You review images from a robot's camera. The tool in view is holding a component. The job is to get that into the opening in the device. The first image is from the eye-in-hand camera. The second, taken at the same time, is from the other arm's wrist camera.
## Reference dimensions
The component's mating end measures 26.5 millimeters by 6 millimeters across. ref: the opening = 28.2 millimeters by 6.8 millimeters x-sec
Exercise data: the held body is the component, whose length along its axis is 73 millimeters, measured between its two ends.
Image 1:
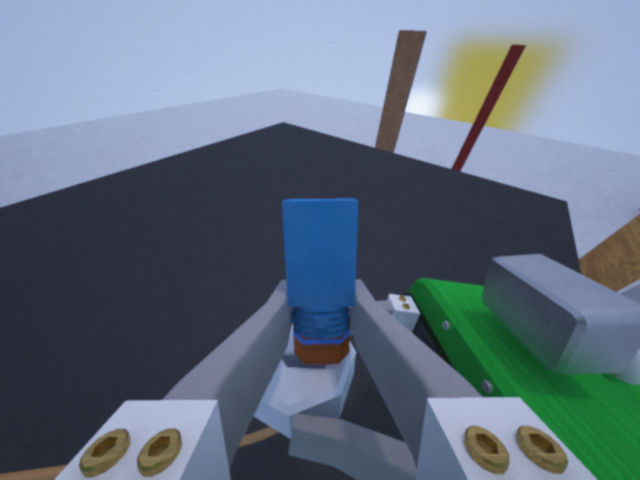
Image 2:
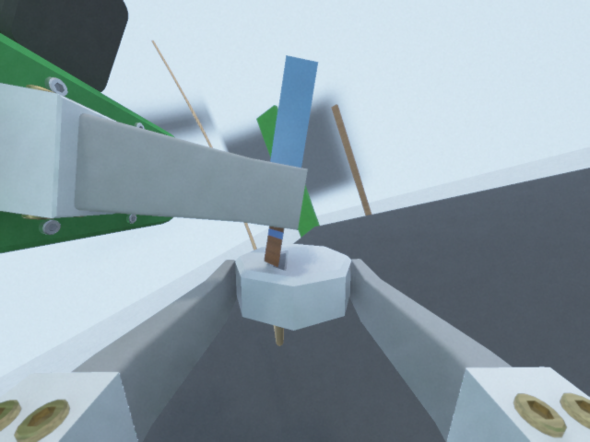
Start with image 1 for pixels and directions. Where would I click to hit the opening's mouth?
(305, 359)
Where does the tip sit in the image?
(321, 359)
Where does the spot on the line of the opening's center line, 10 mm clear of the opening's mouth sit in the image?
(305, 345)
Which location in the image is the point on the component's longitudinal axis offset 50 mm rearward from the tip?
(320, 257)
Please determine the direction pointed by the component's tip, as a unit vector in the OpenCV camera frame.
[0.01, 0.97, 0.25]
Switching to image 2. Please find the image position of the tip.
(272, 256)
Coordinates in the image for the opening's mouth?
(278, 258)
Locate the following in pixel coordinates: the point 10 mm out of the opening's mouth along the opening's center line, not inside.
(278, 238)
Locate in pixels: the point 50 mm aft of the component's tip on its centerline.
(290, 141)
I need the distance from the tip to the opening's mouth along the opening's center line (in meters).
0.0033 m
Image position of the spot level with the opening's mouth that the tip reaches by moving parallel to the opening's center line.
(272, 264)
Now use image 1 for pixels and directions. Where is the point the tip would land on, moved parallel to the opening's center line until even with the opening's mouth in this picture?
(321, 364)
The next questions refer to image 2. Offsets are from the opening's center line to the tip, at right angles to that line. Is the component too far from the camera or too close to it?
Too close to the camera, by 7.6 mm.
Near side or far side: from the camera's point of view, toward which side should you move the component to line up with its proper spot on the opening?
Far side
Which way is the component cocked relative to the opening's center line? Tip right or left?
Left
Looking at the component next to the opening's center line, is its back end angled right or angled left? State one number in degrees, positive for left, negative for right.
-9
